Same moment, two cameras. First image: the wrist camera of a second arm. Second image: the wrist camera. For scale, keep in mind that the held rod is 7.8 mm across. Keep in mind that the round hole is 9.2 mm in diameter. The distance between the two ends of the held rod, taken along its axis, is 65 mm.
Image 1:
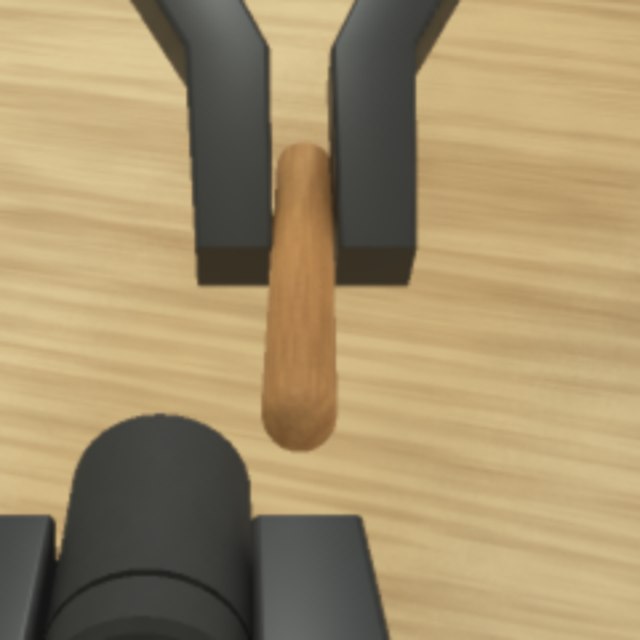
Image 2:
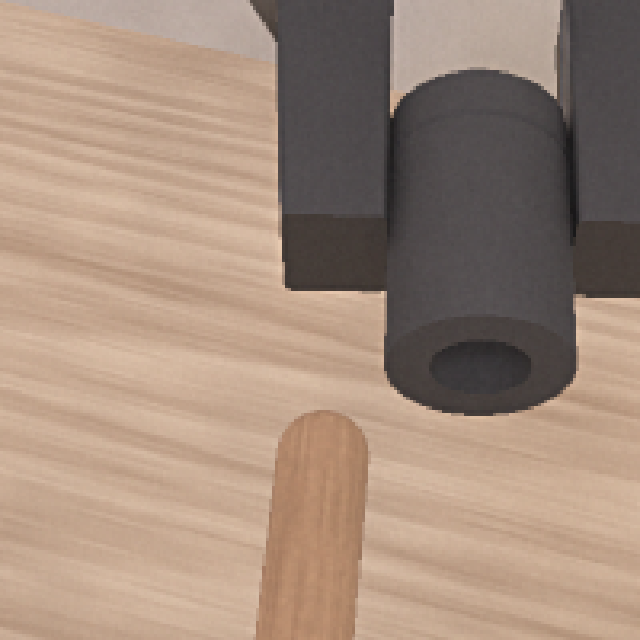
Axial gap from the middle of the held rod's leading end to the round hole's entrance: 6 mm
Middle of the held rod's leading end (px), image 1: (298, 434)

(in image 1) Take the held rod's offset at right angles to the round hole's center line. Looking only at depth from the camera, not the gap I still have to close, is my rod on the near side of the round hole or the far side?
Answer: It's on the near side.
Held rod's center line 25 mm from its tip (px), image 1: (301, 308)
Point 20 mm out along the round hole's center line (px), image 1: (171, 377)
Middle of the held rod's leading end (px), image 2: (327, 416)
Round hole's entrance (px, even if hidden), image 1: (161, 491)
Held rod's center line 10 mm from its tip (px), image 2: (316, 523)

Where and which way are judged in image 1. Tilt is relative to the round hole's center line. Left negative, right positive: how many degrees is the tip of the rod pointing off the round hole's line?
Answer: -3°
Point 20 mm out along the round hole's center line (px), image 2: (483, 577)
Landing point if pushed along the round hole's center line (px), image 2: (329, 352)
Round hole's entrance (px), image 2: (480, 367)
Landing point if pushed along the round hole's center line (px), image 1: (301, 473)

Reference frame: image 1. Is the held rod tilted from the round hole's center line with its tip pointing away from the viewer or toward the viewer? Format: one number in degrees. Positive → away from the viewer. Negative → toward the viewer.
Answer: 0
